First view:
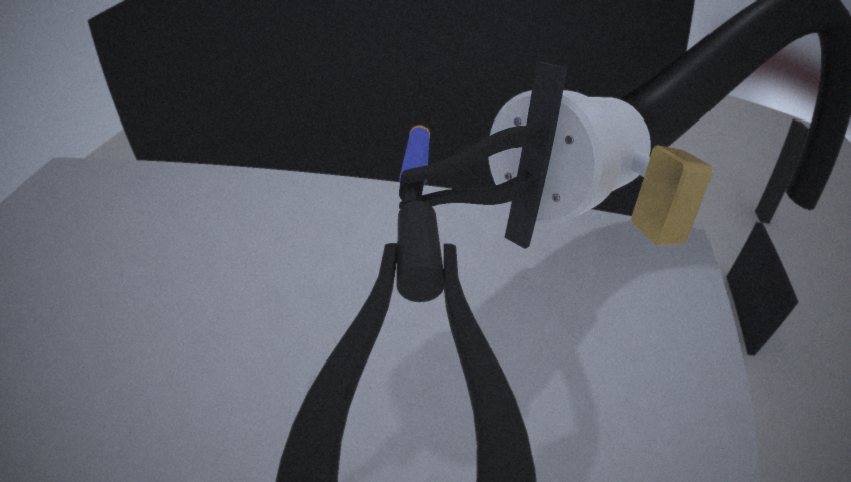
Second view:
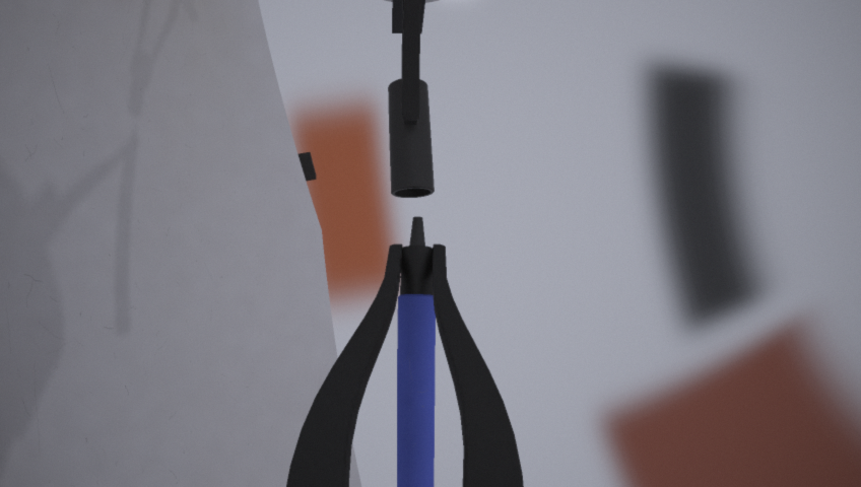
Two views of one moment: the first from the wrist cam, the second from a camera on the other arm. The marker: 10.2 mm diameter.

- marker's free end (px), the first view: [409, 203]
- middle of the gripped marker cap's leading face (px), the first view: [417, 216]
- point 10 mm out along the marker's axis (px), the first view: [407, 215]
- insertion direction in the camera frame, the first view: [0.03, -0.51, 0.86]
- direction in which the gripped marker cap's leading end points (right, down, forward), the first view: [-0.05, -0.57, 0.82]
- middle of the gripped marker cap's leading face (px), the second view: [412, 193]
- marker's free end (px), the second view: [417, 217]
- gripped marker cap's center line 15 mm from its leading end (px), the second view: [410, 147]
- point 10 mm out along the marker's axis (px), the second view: [418, 187]
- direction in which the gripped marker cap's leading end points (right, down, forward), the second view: [0.06, 0.99, -0.12]
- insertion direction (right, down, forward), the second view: [-0.01, 0.98, -0.20]
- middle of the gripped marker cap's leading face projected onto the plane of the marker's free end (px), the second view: [412, 215]
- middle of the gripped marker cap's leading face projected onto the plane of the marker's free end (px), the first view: [417, 208]
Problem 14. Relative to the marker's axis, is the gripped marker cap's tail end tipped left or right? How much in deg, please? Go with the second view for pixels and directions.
4° left
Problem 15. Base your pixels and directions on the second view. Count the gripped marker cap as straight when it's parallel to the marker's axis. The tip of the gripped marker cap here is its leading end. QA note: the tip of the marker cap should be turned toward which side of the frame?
Left
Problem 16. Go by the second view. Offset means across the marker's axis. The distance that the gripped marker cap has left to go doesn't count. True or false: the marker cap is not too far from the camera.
True
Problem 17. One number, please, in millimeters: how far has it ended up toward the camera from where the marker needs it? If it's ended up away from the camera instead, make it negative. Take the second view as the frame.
+3 mm
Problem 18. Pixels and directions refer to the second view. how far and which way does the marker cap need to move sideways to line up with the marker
2 mm right
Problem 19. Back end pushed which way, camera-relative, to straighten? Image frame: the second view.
Away from the camera.
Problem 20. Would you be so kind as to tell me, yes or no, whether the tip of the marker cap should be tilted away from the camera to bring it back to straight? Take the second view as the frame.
No
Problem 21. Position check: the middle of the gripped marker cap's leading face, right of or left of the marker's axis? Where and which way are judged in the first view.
right
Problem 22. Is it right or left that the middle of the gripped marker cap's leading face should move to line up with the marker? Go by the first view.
left
